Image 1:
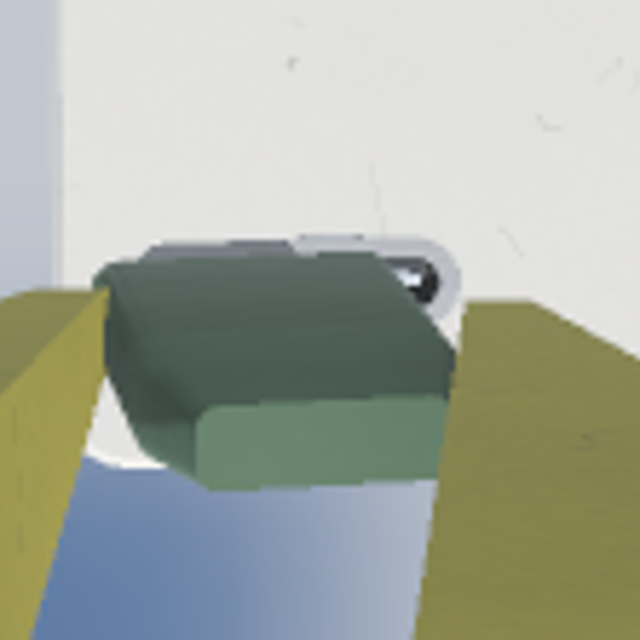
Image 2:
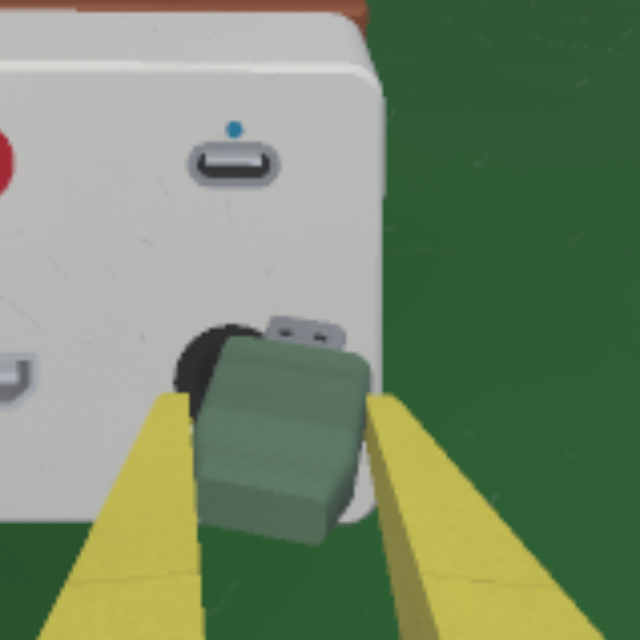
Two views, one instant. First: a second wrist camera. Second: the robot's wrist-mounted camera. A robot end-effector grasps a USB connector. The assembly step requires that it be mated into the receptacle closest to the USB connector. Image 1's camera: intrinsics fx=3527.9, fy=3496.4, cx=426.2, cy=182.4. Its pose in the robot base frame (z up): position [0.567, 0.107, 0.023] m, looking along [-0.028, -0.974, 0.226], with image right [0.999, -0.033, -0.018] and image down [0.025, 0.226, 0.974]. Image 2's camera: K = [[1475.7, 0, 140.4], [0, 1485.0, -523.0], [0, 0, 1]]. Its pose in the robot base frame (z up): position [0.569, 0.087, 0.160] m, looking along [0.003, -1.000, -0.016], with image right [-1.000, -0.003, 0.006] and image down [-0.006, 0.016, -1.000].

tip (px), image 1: [217, 263]
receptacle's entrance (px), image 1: [363, 281]
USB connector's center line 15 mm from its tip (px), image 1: [269, 350]
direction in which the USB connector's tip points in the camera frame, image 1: [-0.22, -0.25, 0.94]
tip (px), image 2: [307, 330]
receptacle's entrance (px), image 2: [234, 165]
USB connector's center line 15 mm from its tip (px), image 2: [284, 415]
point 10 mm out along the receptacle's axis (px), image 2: [239, 207]
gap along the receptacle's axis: 22 mm
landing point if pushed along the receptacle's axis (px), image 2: [286, 220]
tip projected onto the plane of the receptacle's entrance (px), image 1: [252, 167]

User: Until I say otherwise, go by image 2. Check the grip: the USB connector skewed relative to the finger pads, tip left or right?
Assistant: right

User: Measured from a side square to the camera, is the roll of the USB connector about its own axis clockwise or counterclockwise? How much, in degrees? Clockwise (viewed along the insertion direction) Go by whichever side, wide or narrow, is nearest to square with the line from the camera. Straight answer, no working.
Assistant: 14° counterclockwise

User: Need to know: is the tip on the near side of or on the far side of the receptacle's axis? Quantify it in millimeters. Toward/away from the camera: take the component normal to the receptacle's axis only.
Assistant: 8 mm to the far side

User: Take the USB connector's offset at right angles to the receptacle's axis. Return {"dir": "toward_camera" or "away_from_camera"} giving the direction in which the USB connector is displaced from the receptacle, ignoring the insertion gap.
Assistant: {"dir": "away_from_camera"}

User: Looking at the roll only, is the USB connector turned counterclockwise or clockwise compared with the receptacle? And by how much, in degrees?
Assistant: 0°

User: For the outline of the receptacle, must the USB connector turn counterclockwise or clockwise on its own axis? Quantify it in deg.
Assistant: 0°

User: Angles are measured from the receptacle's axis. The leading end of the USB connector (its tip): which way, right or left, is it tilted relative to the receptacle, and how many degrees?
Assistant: Right, 14°

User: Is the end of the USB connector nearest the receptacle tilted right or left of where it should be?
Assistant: right

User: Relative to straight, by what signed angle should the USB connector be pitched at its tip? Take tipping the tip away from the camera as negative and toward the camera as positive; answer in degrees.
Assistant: +4°

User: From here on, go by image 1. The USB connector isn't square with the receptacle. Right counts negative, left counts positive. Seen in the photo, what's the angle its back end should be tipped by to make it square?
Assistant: 15°
